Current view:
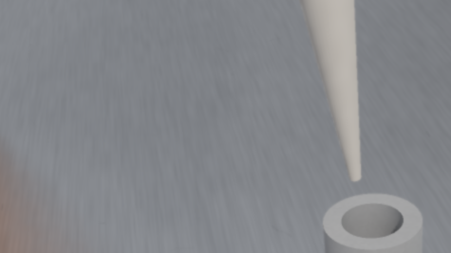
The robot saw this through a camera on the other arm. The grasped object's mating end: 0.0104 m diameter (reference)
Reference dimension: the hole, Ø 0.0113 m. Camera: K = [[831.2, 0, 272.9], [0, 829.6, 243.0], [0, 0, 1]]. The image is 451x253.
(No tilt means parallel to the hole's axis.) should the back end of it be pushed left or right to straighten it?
right

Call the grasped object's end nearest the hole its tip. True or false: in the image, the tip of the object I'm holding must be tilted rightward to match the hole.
False

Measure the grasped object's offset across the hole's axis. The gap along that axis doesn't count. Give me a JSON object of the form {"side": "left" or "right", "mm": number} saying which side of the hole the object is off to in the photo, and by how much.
{"side": "left", "mm": 3}

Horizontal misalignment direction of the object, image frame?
left

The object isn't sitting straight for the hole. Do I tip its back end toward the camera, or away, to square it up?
Away

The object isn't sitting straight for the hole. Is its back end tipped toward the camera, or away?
Toward
